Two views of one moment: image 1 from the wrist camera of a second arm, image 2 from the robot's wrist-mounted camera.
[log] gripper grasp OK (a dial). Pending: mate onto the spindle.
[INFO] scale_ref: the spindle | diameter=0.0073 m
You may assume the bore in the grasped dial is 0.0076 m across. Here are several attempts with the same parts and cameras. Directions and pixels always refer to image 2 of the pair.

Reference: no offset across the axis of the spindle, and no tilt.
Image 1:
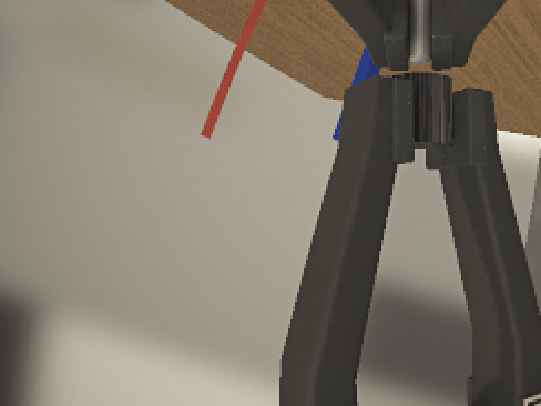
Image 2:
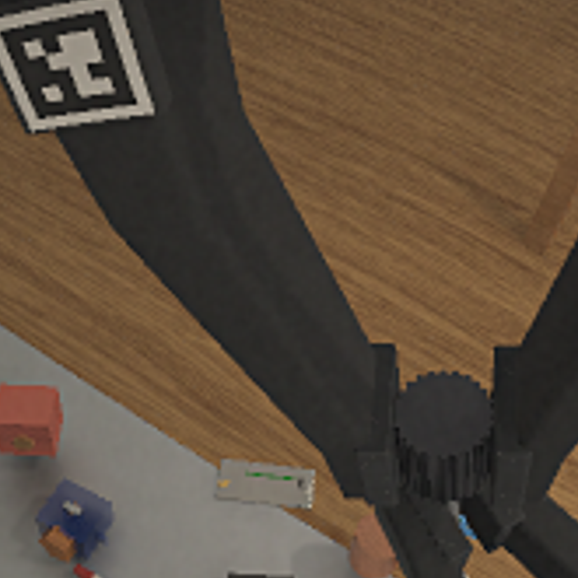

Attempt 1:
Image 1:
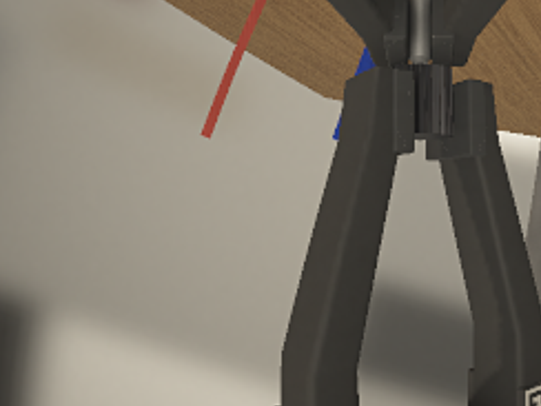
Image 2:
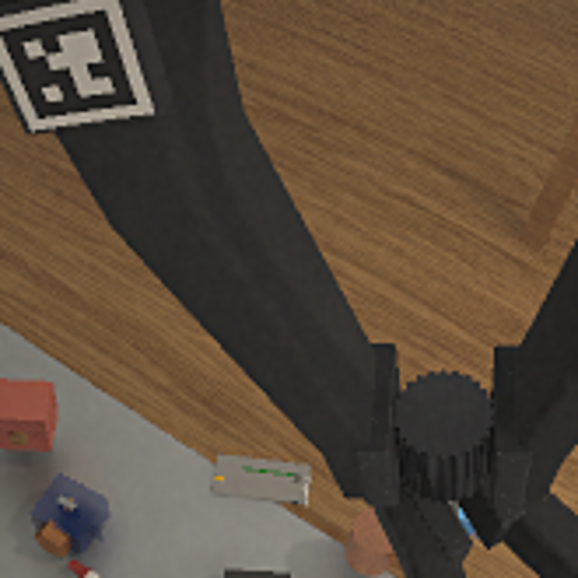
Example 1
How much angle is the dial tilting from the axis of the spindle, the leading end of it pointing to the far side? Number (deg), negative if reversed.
0
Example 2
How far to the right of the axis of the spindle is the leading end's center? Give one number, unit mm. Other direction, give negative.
0
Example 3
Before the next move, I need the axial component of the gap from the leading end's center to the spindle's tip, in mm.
3 mm

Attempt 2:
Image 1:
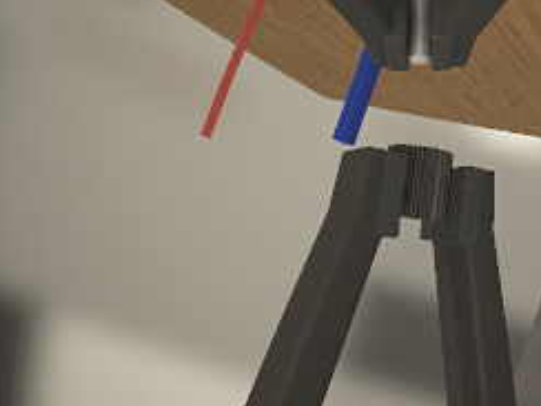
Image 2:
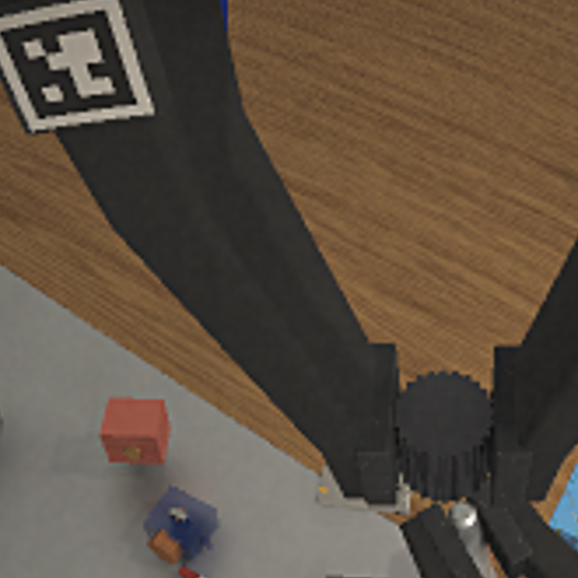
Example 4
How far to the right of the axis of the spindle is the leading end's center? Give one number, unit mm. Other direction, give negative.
0
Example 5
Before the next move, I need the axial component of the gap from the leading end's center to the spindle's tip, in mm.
28 mm

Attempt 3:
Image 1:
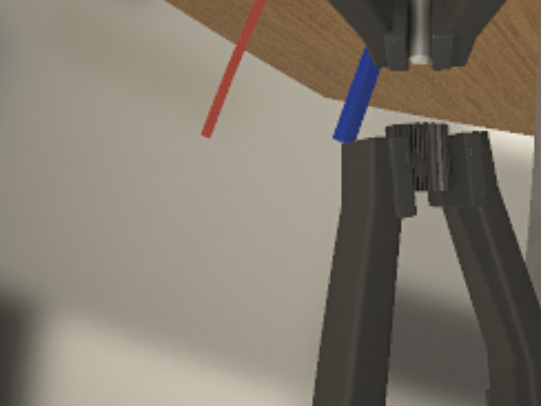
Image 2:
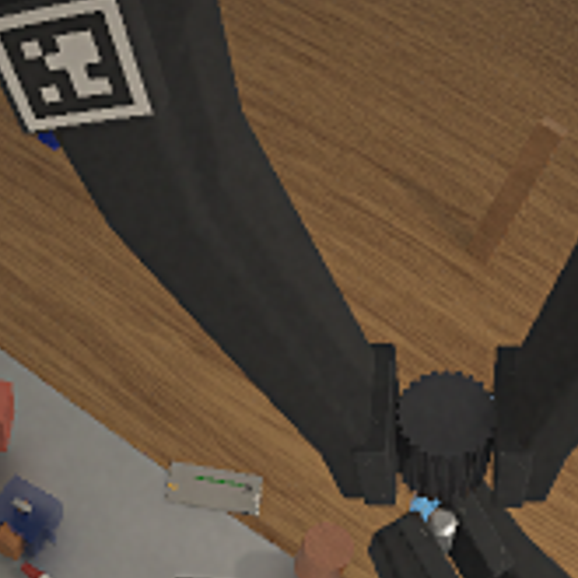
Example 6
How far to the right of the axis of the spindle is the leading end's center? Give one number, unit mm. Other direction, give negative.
-3
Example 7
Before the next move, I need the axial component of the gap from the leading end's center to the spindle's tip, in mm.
20 mm

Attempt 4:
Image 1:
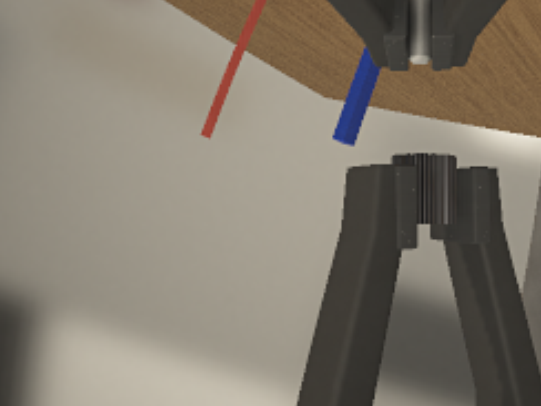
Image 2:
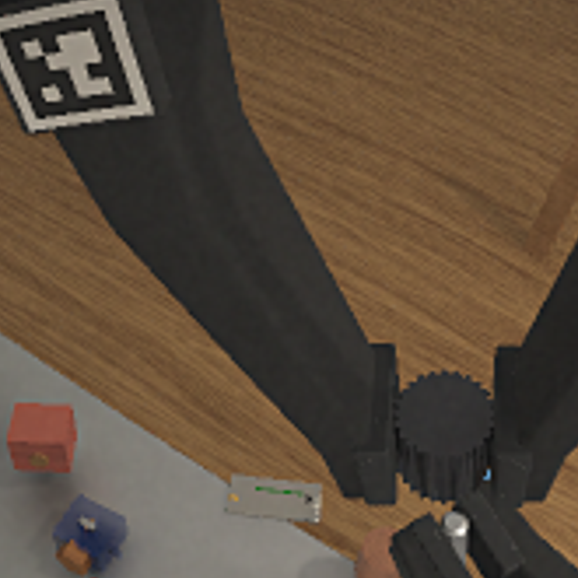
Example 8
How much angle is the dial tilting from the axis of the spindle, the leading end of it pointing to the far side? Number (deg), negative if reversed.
0
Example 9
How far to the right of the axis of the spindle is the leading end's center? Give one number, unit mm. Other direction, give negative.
-2
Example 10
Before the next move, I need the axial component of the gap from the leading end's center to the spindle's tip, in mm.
30 mm

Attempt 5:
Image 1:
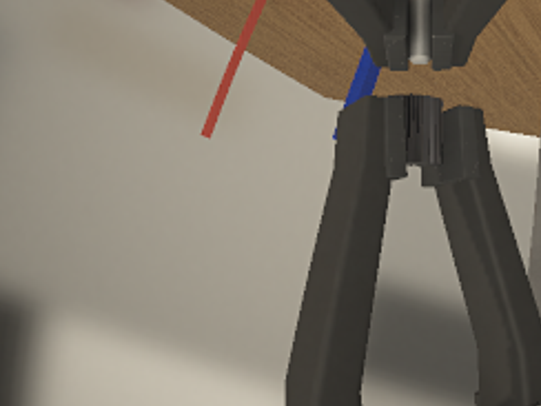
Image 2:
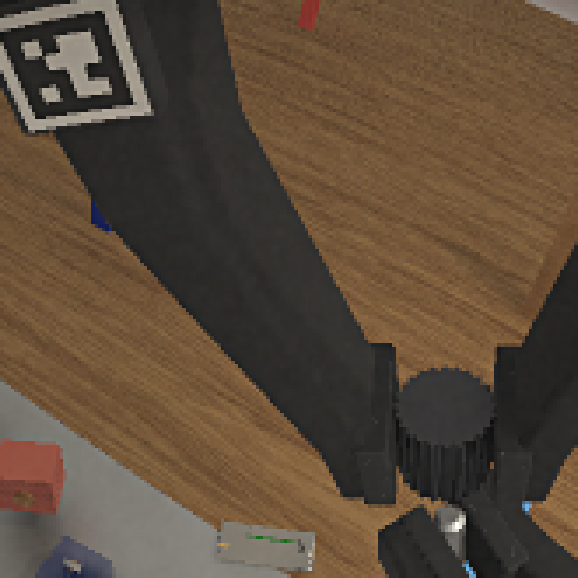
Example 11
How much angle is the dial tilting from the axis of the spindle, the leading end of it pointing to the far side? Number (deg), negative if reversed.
-1
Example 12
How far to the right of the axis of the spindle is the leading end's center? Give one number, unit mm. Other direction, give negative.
-1
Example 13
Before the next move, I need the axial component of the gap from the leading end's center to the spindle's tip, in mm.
11 mm
